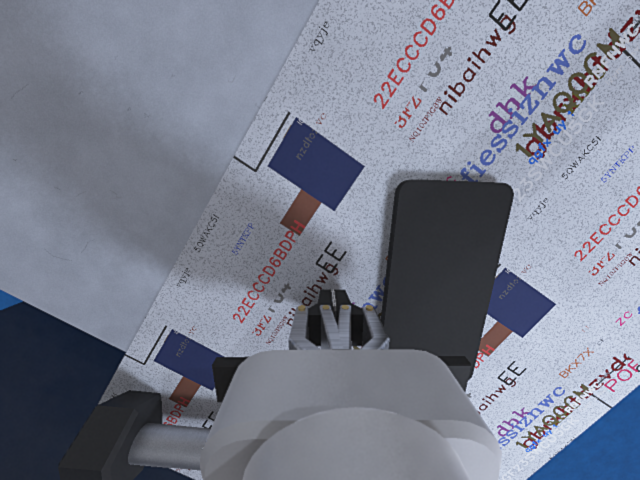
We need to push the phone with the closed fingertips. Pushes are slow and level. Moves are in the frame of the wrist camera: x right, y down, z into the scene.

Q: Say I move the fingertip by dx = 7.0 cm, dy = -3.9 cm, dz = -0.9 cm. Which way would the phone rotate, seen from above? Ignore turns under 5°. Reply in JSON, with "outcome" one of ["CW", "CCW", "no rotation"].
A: {"outcome": "CW"}
